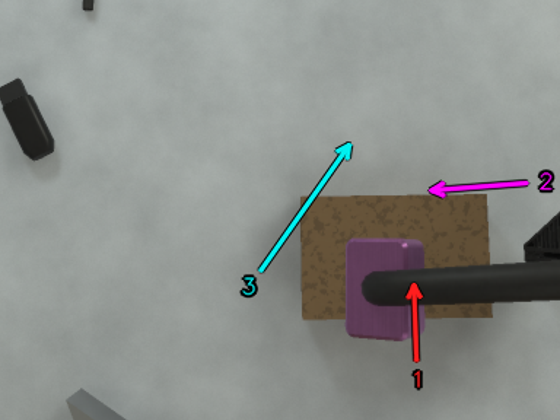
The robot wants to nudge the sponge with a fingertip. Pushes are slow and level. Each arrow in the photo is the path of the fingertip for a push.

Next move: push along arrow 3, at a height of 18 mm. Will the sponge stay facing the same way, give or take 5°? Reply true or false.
false
